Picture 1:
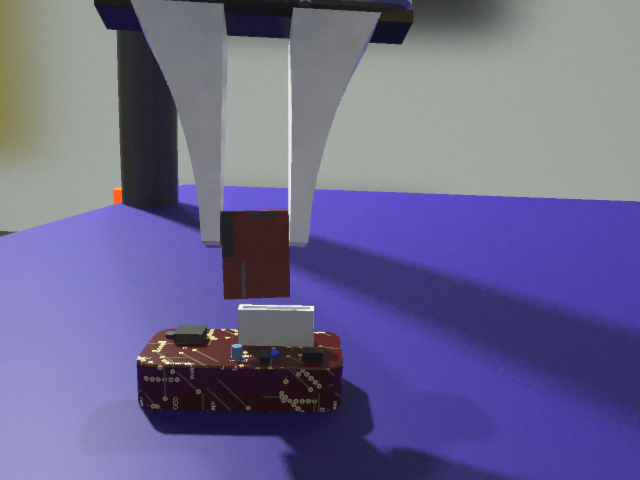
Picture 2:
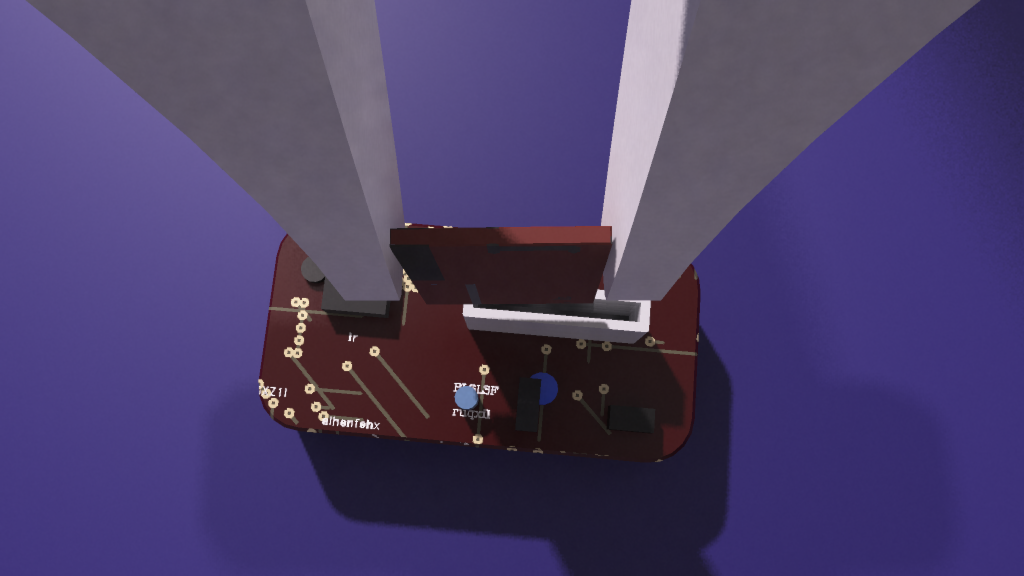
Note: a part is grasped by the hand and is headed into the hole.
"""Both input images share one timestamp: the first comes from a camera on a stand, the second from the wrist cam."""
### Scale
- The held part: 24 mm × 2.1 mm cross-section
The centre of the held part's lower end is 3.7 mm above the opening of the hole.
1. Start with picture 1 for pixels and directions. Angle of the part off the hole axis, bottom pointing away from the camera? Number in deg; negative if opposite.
-2

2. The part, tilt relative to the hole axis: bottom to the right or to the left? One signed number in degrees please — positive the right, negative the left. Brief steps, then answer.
Bottom at (257, 297)
30 mm back along its center line: (254, 216)
If it were straight, that would be at (257, 216)
The difference has a component of 2.7 px to the left
At about 2.83 px/mm, that's 2.7 / 2.83 = 1.0 mm
Its top leans asin(1.0 / 30) = 2° that way, so its bottom points to the right
Final answer: 2

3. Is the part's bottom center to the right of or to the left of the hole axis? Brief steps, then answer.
Bottom at (257, 297), hole at (276, 307)
Gap along the axis ≈ 3.7 mm
Pushed straight in, it lands at (257, 307)
Its miss has a component of 19.2 px to the left
Scale that way ≈ 2.74 px/mm
Offset = 19.2 / 2.74 = 7.0 mm
Final answer: left

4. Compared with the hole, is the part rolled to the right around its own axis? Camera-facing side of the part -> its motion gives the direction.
yes

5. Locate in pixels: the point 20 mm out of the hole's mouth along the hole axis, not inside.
(277, 254)

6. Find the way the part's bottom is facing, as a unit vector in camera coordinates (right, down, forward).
[0.01, 0.99, 0.17]

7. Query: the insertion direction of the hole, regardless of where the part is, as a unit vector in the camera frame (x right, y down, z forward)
[-0.02, 0.98, 0.20]

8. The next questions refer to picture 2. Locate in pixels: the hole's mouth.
(556, 305)

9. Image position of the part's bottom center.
(509, 297)

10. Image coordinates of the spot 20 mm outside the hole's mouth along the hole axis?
(565, 278)

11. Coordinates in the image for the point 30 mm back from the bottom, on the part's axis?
(500, 240)

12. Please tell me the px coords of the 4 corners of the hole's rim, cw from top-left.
(474, 288), (640, 302), (639, 322), (472, 307)

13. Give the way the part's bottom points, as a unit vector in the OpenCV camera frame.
[0.04, 0.21, 0.98]

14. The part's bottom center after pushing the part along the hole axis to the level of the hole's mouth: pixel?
(509, 301)

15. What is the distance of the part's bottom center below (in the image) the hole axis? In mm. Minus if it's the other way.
-0.6
